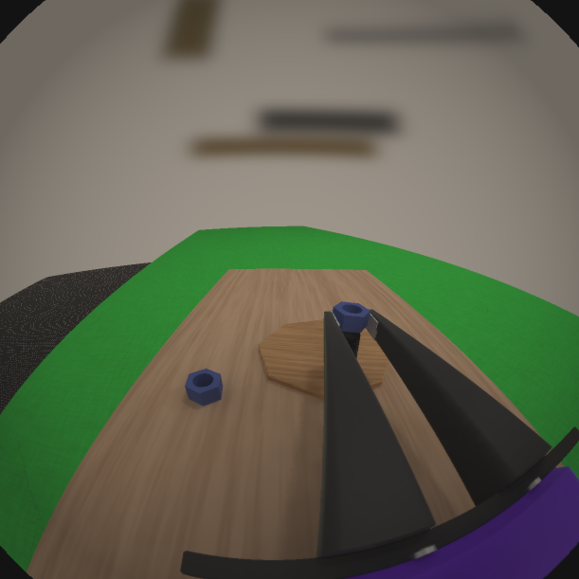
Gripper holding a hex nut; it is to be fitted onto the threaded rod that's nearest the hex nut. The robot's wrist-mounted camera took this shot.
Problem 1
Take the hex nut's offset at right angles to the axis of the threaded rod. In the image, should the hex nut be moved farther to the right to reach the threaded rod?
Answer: Yes
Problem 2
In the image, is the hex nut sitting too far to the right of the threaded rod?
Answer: No
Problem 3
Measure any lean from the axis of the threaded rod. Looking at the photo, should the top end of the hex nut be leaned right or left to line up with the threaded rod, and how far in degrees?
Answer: Left, 4°
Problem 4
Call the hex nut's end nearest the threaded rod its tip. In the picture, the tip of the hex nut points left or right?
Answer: left
